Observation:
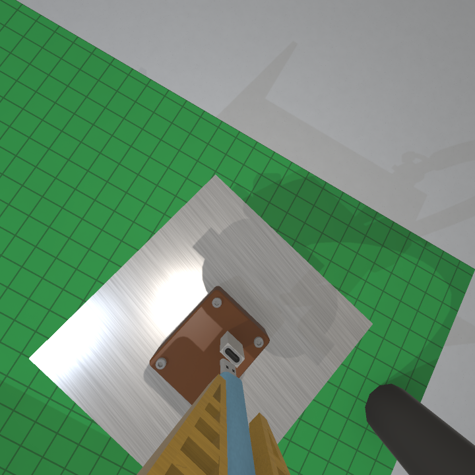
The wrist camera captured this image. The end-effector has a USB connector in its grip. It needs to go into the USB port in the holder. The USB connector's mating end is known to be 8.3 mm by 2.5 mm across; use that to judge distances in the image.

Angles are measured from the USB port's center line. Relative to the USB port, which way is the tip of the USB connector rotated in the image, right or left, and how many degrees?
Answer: Left, 2.9 degrees

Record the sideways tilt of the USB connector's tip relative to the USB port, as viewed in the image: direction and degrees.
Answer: Left, 2.9°

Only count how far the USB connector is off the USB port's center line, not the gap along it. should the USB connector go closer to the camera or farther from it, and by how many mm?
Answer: farther from the camera, 1.7 mm

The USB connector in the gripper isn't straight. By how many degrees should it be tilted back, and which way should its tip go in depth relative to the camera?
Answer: 21.3°, tip away from the camera

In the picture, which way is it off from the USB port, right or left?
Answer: left

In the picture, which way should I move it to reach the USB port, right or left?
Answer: right
